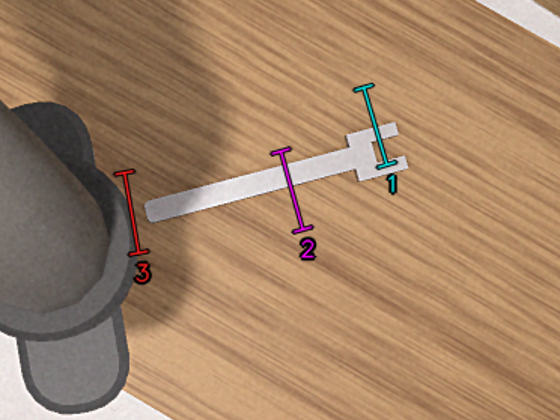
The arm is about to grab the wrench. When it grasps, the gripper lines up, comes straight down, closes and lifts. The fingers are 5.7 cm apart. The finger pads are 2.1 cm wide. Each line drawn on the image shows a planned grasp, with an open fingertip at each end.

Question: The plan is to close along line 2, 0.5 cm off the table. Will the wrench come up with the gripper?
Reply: Yes
